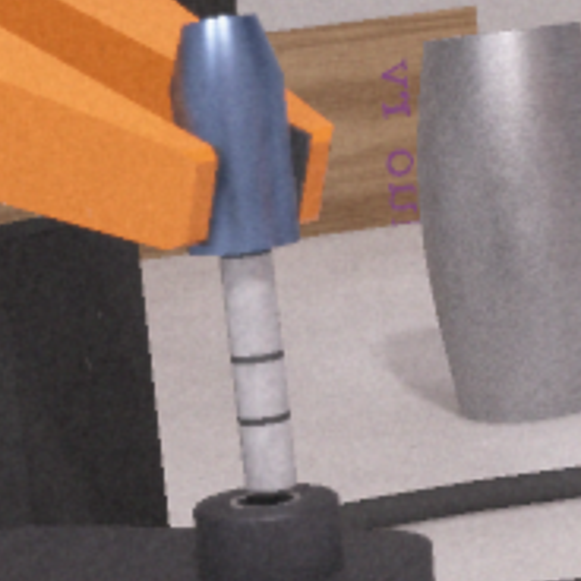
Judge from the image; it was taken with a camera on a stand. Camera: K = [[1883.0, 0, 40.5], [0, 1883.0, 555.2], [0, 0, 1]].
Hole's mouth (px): (265, 500)
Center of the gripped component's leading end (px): (272, 492)
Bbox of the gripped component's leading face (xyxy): [254, 488, 290, 497]
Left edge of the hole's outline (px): (236, 502)
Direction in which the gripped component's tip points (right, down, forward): [0.14, 0.96, 0.25]
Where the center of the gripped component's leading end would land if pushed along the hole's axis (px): (272, 494)

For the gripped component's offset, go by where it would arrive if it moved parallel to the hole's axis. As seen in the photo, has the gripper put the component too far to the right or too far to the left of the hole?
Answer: It has put it too far to the right.

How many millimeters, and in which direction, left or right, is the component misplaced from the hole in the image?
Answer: 1 mm, right

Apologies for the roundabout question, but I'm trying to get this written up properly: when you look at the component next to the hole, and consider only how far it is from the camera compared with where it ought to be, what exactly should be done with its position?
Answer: Move it closer to the camera

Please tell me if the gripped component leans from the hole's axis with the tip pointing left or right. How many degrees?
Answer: Right, 1 degree
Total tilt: 1 degree
